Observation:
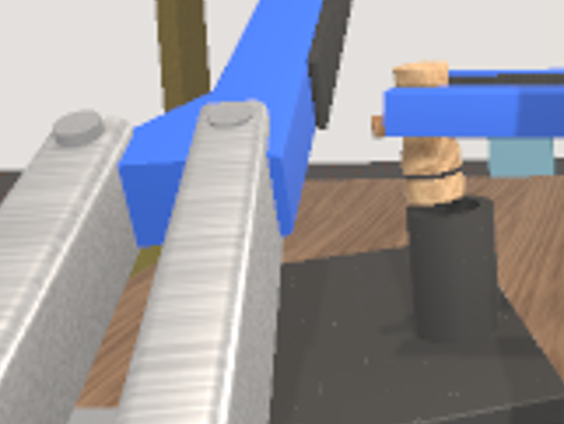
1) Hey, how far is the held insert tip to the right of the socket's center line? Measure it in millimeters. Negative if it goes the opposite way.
-3.2
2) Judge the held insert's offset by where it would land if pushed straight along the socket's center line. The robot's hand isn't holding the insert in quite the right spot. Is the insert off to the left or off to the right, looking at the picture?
It's off to the left.
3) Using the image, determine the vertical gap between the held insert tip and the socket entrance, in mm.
2.5 mm
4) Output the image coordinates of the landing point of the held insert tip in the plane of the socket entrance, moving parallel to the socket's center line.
(436, 206)
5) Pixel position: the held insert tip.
(435, 196)
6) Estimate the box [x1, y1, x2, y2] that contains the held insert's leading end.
[407, 188, 463, 205]
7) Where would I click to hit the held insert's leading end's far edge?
(435, 190)
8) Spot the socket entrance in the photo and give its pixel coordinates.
(449, 206)
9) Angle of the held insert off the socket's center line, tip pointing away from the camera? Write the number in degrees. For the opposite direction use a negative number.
0
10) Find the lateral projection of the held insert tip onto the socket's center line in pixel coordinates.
(449, 196)
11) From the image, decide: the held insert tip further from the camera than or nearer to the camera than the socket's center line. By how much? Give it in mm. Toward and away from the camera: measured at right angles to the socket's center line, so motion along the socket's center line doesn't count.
Unclear from this view: probably between 1.0 mm nearer and 12.0 mm further. A closer look or another angle would help.
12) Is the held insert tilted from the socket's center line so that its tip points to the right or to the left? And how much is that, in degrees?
Right, 3°
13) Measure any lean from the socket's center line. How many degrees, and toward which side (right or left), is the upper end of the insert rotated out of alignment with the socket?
3° to the left
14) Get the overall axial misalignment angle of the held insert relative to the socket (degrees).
3°
